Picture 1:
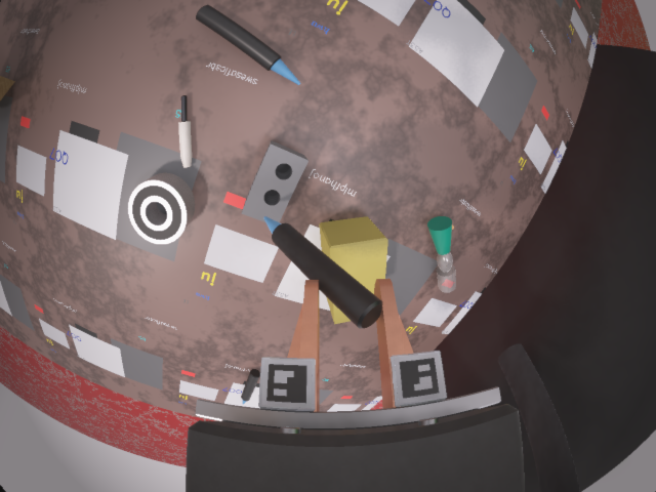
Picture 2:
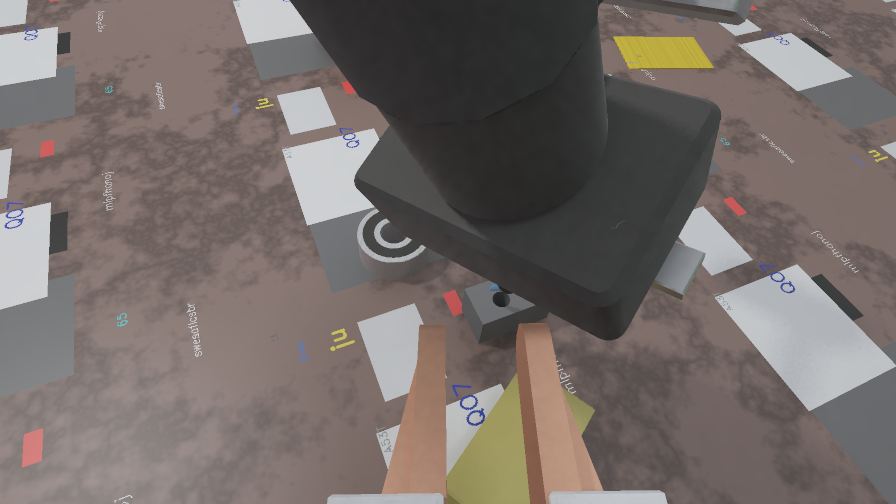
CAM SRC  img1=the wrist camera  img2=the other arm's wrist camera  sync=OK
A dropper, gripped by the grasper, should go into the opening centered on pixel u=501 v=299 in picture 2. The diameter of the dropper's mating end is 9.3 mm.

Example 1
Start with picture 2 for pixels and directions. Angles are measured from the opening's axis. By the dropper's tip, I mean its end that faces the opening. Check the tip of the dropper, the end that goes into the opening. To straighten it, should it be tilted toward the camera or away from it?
Toward the camera

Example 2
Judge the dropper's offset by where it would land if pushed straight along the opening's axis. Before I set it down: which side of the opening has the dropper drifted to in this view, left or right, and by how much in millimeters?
Left, 7.0 millimeters

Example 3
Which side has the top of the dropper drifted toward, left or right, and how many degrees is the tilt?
Right, 21°

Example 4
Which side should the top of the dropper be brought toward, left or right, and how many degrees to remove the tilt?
Left, 21°

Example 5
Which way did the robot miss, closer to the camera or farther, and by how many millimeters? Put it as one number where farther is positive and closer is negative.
-4.6 mm

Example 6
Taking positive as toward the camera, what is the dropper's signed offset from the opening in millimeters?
+4.6 mm

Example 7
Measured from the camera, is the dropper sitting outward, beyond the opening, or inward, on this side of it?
Inward
